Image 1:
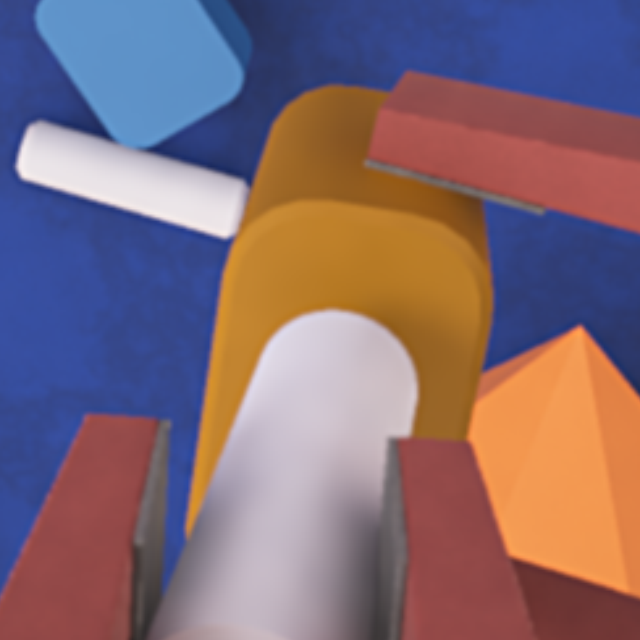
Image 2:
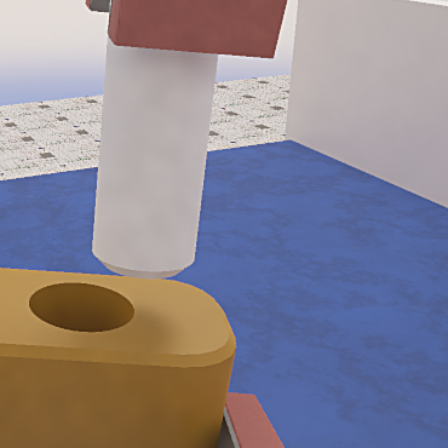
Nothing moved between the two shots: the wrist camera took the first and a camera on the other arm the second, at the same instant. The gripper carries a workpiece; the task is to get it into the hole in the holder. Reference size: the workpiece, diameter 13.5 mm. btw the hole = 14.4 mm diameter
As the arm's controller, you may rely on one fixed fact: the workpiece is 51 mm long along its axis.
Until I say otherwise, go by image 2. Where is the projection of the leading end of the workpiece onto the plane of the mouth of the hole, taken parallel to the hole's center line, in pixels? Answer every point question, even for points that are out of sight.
(136, 309)
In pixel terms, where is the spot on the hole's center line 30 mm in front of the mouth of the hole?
(104, 84)
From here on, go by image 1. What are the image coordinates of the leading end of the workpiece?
(338, 377)
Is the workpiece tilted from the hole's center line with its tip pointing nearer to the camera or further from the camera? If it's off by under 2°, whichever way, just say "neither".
neither
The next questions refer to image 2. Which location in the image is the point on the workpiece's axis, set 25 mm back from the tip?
(160, 73)
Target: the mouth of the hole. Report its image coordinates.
(81, 305)
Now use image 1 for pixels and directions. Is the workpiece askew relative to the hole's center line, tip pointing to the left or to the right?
right
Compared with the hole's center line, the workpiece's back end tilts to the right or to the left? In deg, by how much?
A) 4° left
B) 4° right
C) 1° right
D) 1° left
A
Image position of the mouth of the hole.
(330, 423)
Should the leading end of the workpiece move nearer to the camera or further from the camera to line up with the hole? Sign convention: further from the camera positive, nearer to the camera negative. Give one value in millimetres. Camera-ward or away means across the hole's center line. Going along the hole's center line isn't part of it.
7.4
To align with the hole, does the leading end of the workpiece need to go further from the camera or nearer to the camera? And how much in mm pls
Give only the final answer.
further, 7.4 mm
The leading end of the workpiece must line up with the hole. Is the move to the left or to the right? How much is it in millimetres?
left, 0.2 mm
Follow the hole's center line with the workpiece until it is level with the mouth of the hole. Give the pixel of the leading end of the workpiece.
(342, 347)
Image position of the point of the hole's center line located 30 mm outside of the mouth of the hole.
(308, 597)
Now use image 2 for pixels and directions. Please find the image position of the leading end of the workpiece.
(142, 264)
